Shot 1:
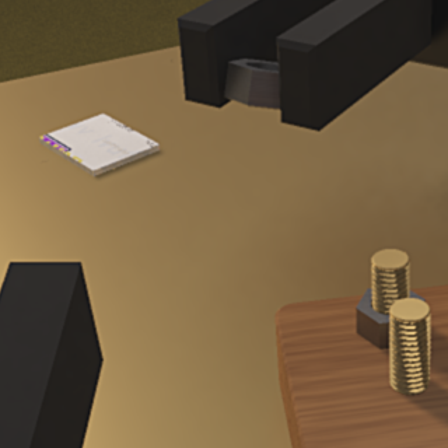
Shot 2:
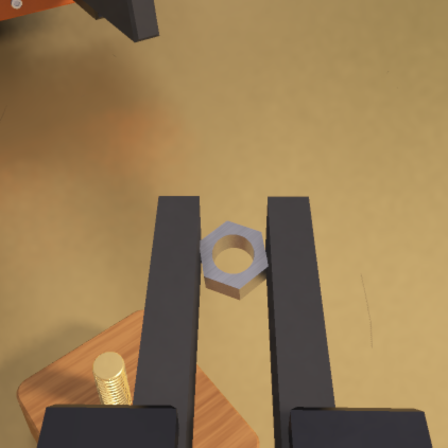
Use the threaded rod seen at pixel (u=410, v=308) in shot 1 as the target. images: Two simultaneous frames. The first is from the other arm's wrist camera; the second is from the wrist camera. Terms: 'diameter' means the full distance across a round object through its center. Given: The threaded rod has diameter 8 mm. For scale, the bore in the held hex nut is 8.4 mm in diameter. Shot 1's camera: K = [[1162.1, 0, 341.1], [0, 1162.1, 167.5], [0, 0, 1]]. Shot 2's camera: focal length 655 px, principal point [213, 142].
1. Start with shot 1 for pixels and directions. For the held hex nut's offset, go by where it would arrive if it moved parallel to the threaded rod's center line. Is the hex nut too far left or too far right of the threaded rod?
left
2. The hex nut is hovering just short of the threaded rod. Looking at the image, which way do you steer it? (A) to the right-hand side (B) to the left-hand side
A
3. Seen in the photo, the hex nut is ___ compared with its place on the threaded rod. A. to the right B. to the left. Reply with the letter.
B
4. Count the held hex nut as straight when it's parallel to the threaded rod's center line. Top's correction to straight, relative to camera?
15° toward the camera.
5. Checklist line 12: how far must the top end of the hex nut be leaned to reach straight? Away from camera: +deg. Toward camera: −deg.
-15°
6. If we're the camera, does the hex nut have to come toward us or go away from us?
toward us
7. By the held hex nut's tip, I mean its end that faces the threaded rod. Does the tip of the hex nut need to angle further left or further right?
Further right
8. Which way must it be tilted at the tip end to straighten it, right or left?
right
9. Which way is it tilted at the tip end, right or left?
left
